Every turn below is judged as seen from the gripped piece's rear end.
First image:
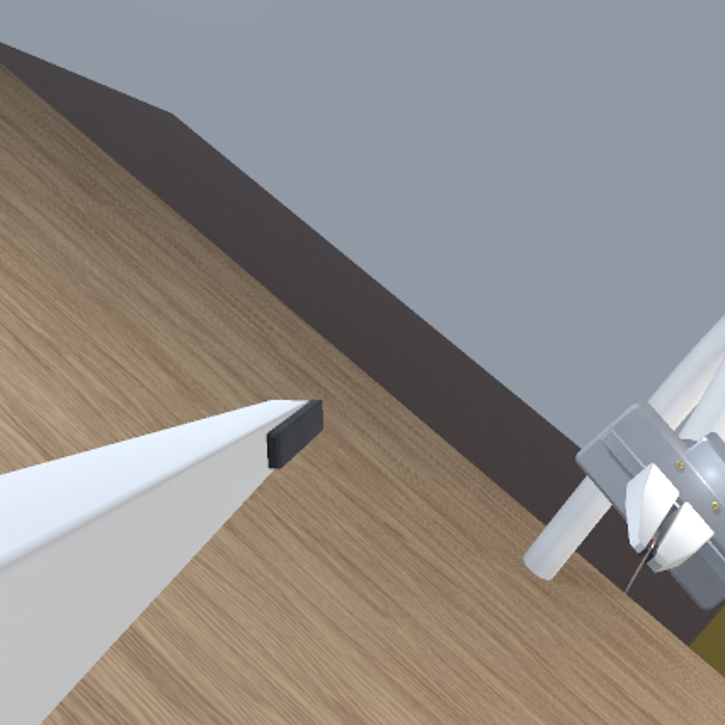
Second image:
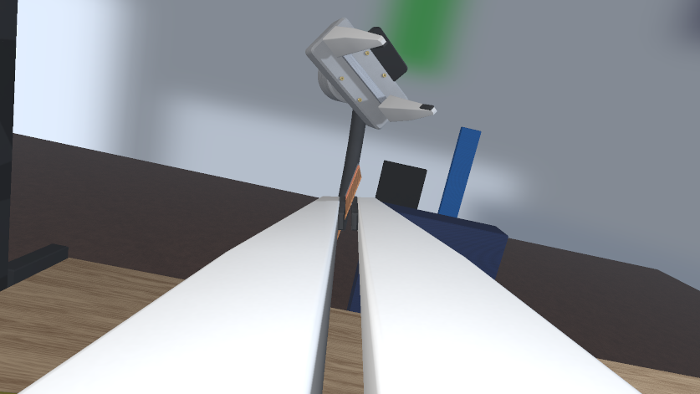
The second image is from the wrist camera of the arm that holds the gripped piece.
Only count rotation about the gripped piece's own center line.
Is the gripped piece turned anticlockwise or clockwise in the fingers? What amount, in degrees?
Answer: 19 degrees clockwise
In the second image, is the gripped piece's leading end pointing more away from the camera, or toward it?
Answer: away
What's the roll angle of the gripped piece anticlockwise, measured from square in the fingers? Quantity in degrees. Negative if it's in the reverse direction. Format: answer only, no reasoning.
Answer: -19
